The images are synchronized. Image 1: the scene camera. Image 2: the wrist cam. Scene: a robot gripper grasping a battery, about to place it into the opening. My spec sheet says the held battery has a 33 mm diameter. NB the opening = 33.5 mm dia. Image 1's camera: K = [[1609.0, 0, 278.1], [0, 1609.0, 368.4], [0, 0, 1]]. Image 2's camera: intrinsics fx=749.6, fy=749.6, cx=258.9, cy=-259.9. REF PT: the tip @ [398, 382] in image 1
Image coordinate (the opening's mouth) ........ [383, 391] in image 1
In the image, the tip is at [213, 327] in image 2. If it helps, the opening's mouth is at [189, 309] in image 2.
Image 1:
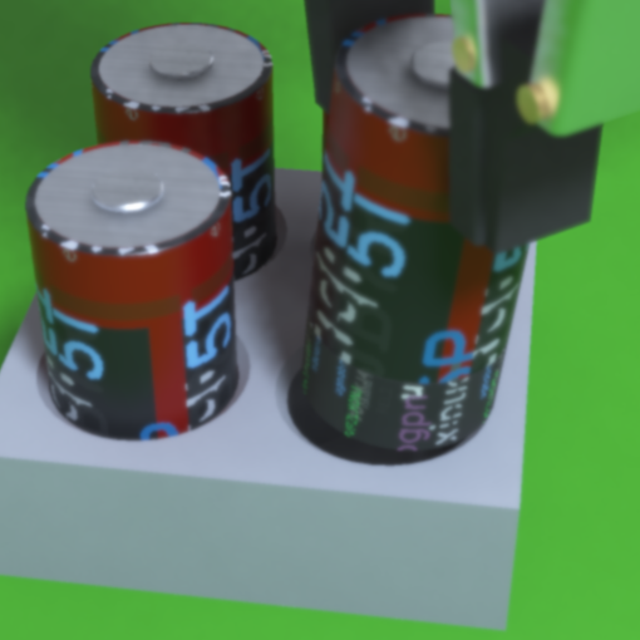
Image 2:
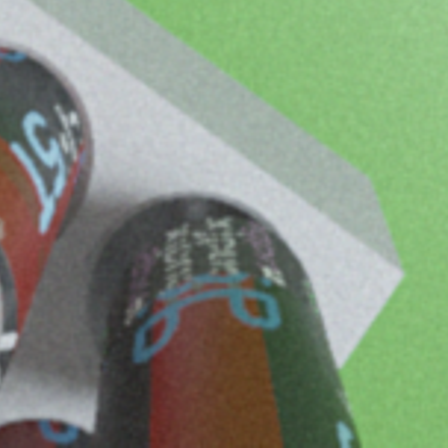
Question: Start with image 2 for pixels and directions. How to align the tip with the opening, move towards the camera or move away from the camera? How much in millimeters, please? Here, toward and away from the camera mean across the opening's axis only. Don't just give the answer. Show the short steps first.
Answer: Image 2: tip at [213, 327], opening at [189, 309]
Image 1: tip at [398, 382], opening at [383, 391]
Let g be the gap along the axis, d the offset away from image 2's camera, and s the offset to the right in image 2
s ≈ 3.8 mm
In image 2 it looks 2.1 mm out along the axis: 0.57 g + 0.82 d - 0.02 s = 2.1
In image 1 it looks 1.6 mm out along the axis: 0.76 g - 0.31 d - 0.57 s = 1.6
Solving: g = 4.7 mm, d = -0.6 mm
=> 0.6 mm away
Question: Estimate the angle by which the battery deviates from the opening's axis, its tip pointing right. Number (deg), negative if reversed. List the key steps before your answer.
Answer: Tip at [213, 327]
20 mm back along its center line: [222, 432]
If it were straight, that would be at [210, 442]
The difference has a component of 11.6 px right
At about 7.79 px/mm, that's 11.6 / 7.79 = 1.5 mm
Its back end leans asin(1.5 / 20) = 4° that way, so its tip points left
=> -4
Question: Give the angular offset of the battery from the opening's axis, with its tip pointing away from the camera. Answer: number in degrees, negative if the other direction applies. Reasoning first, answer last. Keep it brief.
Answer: Tip at [213, 327]
20 mm back along its center line: [222, 432]
If it were straight, that would be at [210, 442]
The difference has a component of 9.9 px towards the camera
At about 8.12 px/mm, that's 9.9 / 8.12 = 1.2 mm
Its back end leans asin(1.2 / 20) = 3° that way, so its tip points away from the camera
=> +3
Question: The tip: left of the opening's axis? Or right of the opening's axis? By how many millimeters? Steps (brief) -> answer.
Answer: Tip at [213, 327], opening at [189, 309]
Gap along the axis ≈ 4.7 mm
Pushed straight in, it lands at [213, 306]
Its miss has a component of 23.8 px right
Scale that way ≈ 6.22 px/mm
Offset = 23.8 / 6.22 = 3.8 mm
=> 3.8 mm right
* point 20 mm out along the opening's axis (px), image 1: [387, 298]
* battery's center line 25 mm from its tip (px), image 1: [417, 266]
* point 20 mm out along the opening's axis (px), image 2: [182, 416]
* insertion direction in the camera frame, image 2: [-0.04, 0.04, 1.00]
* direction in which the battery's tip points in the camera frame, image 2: [-0.12, 0.10, 0.99]
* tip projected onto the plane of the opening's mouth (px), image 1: [397, 403]
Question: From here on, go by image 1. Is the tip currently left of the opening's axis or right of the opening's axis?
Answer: right
